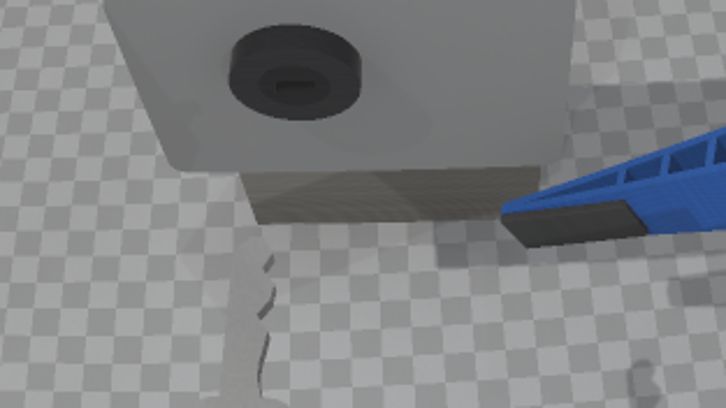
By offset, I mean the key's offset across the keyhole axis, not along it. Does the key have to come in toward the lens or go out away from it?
out
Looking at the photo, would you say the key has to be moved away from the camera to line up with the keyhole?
Yes
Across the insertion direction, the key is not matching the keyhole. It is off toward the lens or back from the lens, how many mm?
Toward the lens, 7.1 mm.
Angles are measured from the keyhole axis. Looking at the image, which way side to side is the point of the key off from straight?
Right
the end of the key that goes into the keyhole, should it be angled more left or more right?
left
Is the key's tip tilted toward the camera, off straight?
No.
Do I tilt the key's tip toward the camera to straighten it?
Yes.
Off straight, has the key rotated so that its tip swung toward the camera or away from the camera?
Away from the camera
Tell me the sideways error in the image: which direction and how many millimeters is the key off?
Left, 4.5 mm
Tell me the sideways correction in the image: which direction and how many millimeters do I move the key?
Right, 4.5 mm
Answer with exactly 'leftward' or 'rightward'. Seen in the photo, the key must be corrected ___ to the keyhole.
rightward
